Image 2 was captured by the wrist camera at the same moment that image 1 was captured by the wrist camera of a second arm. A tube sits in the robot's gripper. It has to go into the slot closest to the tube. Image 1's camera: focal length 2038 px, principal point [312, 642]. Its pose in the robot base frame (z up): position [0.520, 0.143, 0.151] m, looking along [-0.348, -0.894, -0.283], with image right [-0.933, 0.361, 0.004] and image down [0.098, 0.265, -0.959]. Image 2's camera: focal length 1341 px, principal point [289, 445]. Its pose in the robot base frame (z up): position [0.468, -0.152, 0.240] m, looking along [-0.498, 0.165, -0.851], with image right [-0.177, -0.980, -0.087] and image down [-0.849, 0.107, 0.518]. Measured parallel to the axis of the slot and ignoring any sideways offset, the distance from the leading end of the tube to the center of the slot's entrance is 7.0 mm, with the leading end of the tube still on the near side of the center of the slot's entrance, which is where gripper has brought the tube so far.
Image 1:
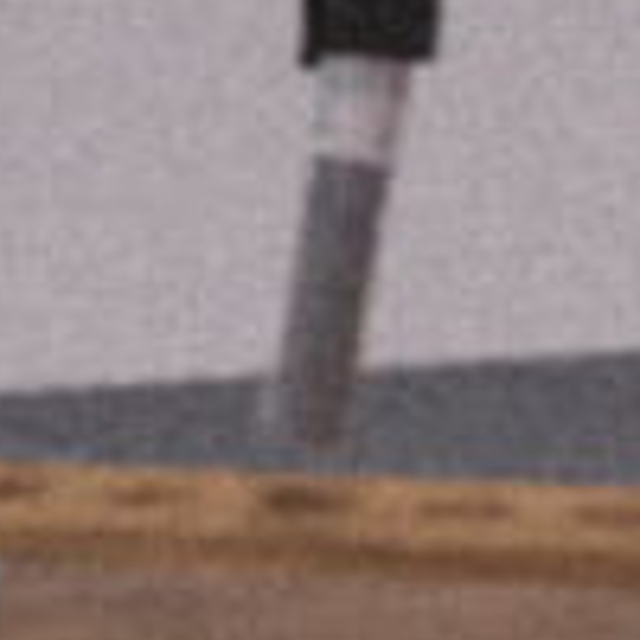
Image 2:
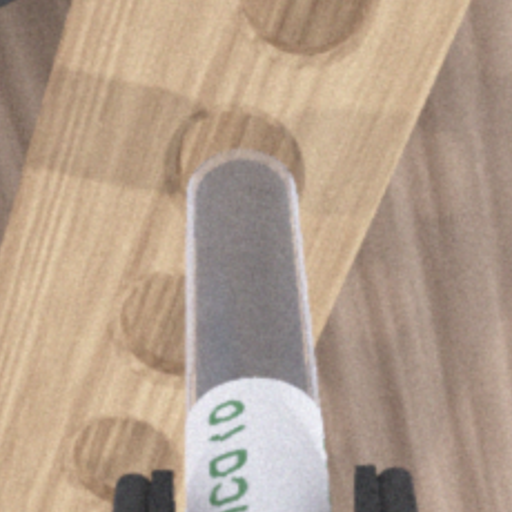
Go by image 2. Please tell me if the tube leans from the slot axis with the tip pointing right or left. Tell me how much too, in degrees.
11° left
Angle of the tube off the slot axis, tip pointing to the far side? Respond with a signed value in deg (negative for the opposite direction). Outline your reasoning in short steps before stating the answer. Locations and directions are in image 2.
Tip at [241, 192]
30 mm back along its center line: [250, 358]
If it were straight, that would be at [204, 305]
The difference has a component of 39.5 px to the far side
At about 9.25 px/mm, that's 39.5 / 9.25 = 4.3 mm
Its back end leans asin(4.3 / 30) = 8° that way, so its tip points to the near side
=> -8
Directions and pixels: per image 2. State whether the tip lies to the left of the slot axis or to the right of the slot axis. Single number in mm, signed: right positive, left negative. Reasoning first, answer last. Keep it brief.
Tip at [241, 192], slot at [234, 174]
Gap along the axis ≈ 7.0 mm
Pushed straight in, it lands at [248, 171]
Its miss has a component of 12.6 px right
Scale that way ≈ 8.49 px/mm
Offset = 12.6 / 8.49 = 1.5 mm
=> 1.5
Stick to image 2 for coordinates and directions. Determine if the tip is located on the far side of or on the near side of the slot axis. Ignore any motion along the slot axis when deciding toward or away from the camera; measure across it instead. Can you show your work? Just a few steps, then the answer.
Image 2: tip at [241, 192], slot at [234, 174]
Image 1: tip at [301, 448], slot at [306, 499]
Let g be the gap along the axis, d the offset away from image 2's camera, and s the offset to the right in image 2
s ≈ 1.5 mm
In image 2 it looks 1.6 mm out along the axis: 0.36 g + 0.93 d - 0.01 s = 1.6
In image 1 it looks 7.2 mm out along the axis: 0.98 g - 0.03 d + 0.21 s = 7.2
Solving: g = 7.0 mm, d = -1.0 mm
=> Near side
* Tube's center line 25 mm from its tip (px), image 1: [332, 273]
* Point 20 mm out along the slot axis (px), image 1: [306, 359]
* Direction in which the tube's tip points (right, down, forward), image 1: [-0.17, 0.98, 0.11]
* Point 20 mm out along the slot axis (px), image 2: [211, 239]
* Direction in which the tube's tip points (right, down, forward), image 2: [-0.06, -0.68, 0.73]
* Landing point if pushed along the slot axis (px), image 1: [301, 496]
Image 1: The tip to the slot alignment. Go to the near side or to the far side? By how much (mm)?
1.6 mm to the near side
